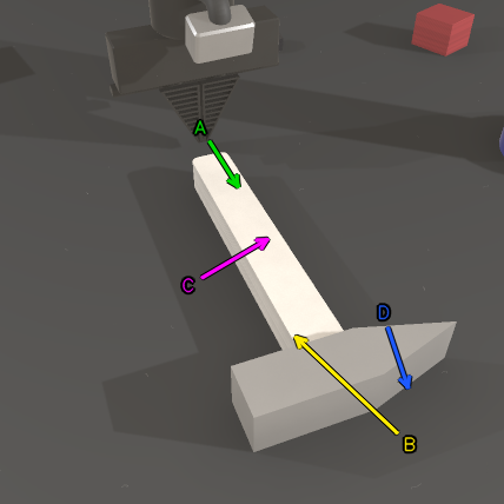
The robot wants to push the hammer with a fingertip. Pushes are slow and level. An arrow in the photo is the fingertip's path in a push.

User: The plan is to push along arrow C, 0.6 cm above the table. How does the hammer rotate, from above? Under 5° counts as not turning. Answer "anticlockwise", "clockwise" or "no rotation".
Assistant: clockwise

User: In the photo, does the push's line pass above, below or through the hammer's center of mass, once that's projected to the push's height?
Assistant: Above it

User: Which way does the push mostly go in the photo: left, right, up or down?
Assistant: right
